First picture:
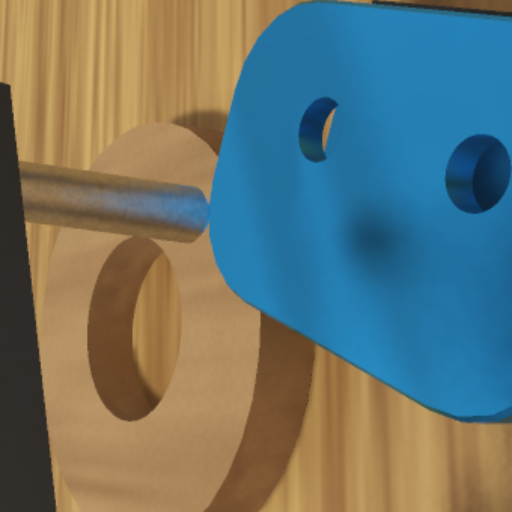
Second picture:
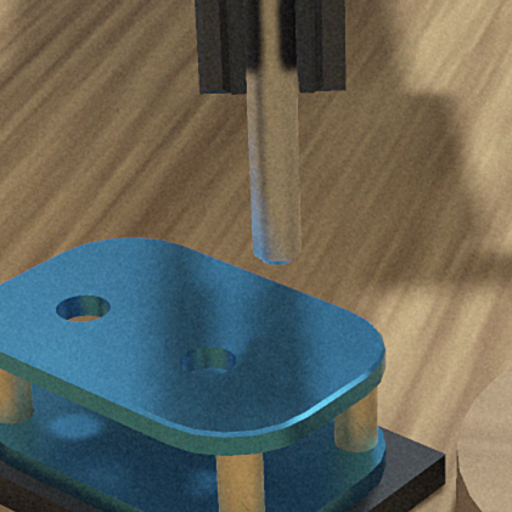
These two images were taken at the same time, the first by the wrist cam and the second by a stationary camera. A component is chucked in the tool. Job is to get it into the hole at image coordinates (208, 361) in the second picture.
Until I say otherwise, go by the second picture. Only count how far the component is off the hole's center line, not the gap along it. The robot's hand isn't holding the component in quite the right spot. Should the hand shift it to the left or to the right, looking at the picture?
It should shift it to the left.

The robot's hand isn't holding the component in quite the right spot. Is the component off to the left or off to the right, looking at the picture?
It's off to the right.

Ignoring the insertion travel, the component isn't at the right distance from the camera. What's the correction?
Bring it closer to the camera.
